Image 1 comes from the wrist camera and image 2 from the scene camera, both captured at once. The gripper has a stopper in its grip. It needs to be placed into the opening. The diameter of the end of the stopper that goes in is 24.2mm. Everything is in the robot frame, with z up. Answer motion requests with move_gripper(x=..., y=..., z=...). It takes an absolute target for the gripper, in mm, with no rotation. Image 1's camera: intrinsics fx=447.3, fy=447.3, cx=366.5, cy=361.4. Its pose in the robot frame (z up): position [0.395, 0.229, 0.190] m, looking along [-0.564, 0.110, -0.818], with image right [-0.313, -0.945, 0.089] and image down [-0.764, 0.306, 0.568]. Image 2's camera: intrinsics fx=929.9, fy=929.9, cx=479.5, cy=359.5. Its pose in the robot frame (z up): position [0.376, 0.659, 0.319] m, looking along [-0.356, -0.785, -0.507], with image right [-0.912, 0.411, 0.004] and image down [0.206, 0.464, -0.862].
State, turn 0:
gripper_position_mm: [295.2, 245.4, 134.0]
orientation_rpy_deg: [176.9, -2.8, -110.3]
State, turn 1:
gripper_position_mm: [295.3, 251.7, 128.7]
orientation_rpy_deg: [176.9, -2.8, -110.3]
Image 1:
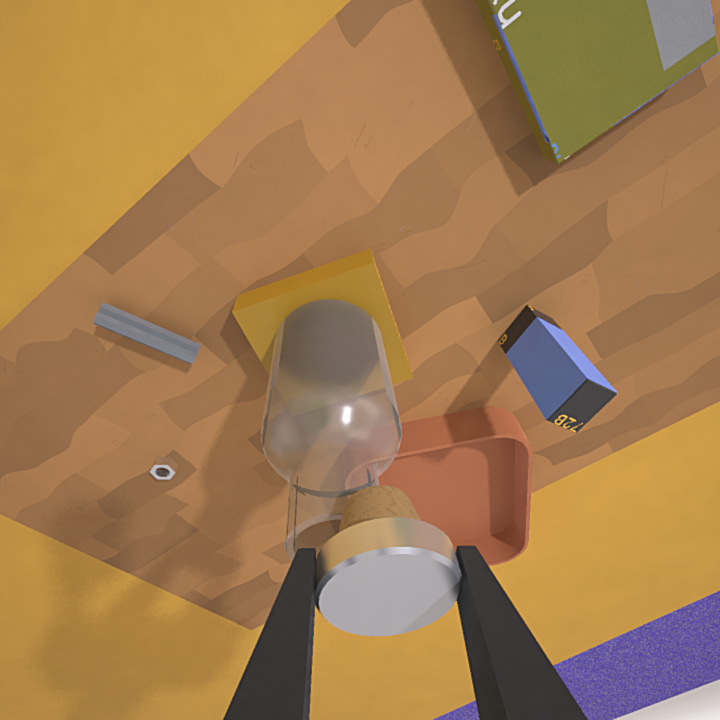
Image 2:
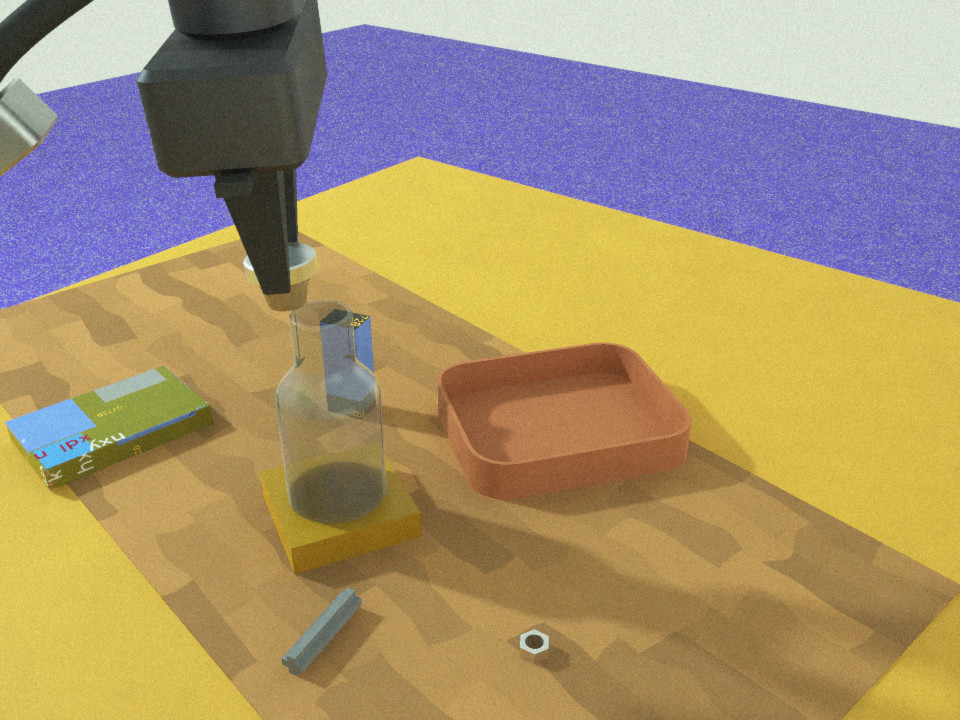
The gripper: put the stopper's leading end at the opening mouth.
move_gripper(x=283.3, y=268.2, z=128.1)
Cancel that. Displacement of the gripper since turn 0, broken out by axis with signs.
[0.1, 6.3, -5.3]
